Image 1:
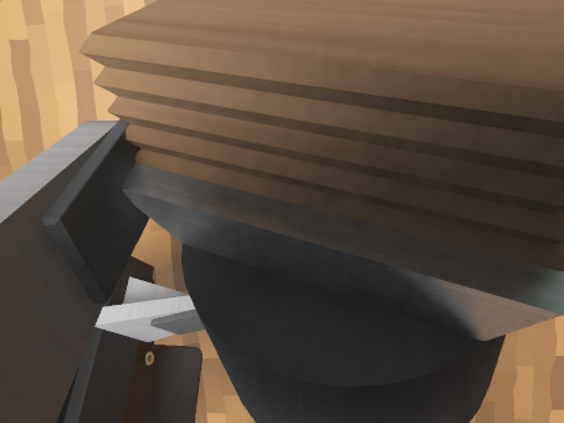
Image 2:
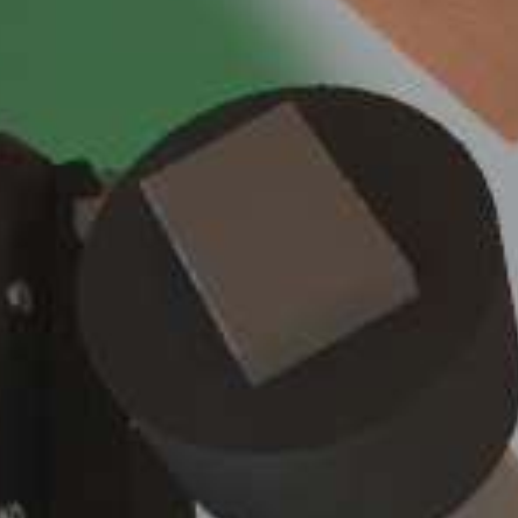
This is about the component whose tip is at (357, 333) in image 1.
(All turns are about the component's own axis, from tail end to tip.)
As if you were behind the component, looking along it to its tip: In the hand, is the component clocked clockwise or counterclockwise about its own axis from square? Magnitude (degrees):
22 deg clockwise
